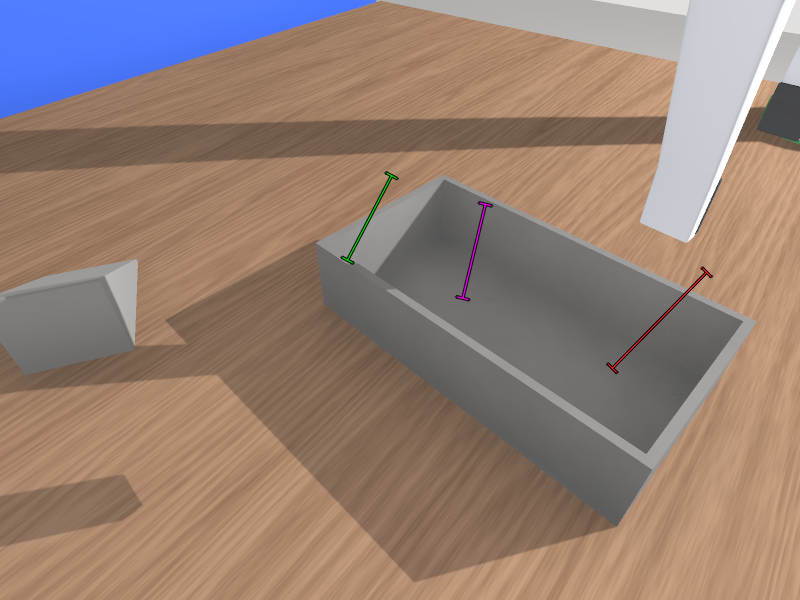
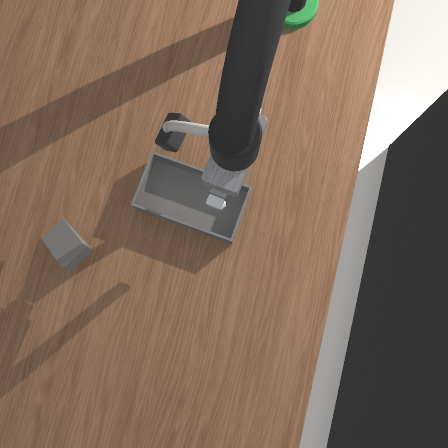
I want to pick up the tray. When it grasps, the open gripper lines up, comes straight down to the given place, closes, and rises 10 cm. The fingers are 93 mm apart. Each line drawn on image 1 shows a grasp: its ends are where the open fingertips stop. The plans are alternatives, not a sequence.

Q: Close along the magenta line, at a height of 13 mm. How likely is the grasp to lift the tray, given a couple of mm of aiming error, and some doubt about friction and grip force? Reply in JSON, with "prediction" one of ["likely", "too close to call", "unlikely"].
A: {"prediction": "likely"}

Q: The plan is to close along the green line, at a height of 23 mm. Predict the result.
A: A finger hits the tray on the way in.
